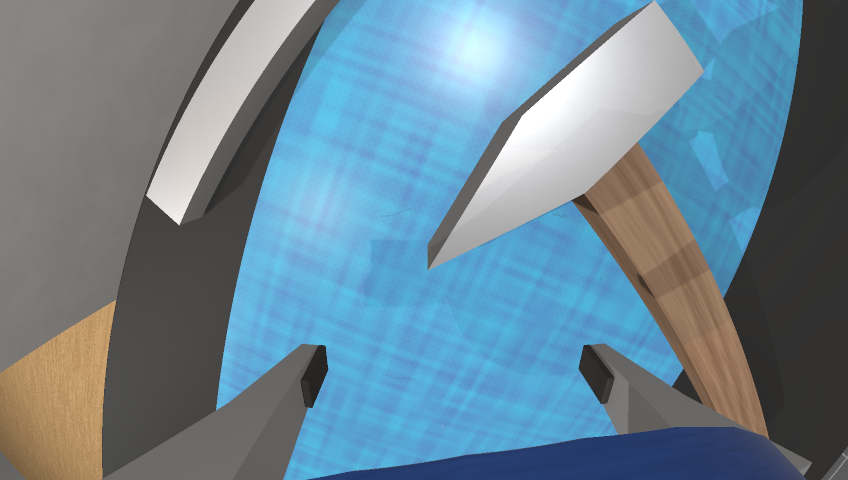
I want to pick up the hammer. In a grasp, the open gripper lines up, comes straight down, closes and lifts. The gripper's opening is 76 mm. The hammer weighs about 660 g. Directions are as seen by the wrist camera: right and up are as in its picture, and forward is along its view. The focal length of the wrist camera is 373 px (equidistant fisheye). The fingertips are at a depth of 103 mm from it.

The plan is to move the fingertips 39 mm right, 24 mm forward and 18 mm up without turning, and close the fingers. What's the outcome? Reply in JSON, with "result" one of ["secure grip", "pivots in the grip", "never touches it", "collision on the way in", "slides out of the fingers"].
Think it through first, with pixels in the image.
Open fingertips: (453, 287) and (645, 284)
Their height above the table: 10 mm
Way in: a finger hits the hammer at (662, 284).
Answer: {"result": "collision on the way in"}

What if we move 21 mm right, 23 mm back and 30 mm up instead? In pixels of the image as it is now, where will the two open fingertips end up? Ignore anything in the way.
(388, 258) and (687, 259)

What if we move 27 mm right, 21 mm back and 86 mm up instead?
(420, 31) and (682, 67)

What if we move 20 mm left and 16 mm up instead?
(260, 300) and (519, 306)

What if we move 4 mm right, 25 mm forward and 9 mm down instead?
(357, 359) and (563, 358)
